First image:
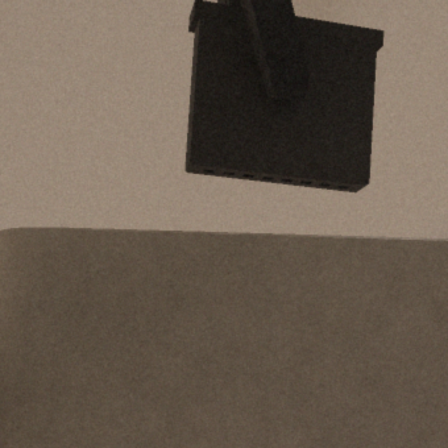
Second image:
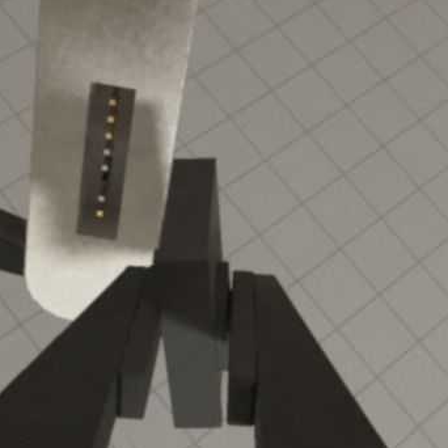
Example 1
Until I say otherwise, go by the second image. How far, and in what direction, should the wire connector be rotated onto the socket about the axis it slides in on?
13 degrees clockwise
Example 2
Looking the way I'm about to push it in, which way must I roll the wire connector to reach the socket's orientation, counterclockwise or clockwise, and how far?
Clockwise, 13°.
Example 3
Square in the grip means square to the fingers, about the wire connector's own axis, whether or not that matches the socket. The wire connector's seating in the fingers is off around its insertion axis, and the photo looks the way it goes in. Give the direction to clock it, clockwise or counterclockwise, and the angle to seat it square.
clockwise, 6°
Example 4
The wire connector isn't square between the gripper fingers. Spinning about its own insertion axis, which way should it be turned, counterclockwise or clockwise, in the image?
clockwise
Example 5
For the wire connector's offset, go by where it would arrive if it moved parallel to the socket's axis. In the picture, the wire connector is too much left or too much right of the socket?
Too much right
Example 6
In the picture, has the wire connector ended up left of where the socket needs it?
No
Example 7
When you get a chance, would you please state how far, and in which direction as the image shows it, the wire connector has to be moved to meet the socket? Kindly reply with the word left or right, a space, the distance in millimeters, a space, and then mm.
left 13.8 mm
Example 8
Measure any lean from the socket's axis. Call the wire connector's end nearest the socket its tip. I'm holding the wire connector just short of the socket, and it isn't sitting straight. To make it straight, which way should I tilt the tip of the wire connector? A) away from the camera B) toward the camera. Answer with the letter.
A
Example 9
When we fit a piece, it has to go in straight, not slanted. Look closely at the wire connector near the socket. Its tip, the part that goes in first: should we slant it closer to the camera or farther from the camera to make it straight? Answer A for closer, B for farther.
B
